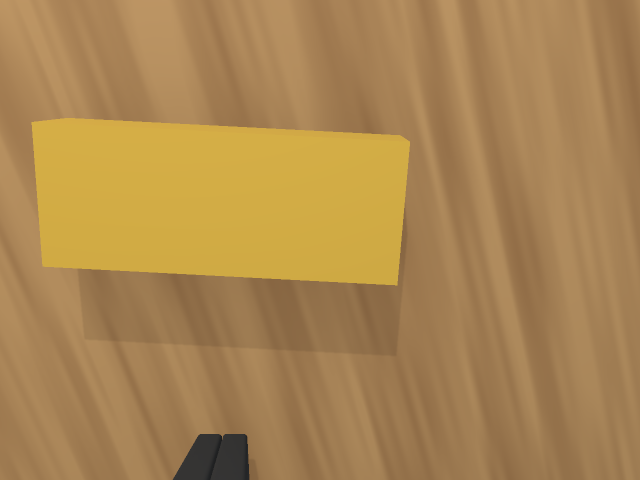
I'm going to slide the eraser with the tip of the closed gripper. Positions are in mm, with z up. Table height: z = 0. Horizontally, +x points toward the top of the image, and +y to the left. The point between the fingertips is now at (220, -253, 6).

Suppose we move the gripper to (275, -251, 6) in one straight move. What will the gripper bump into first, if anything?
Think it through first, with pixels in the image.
Path of the gripper's tip: (224, 468) to (196, 183)
Height above the table: 6 mm to 6 mm
After 34 mm, a finger hits the eraser at (228, 273).
Answer: The eraser
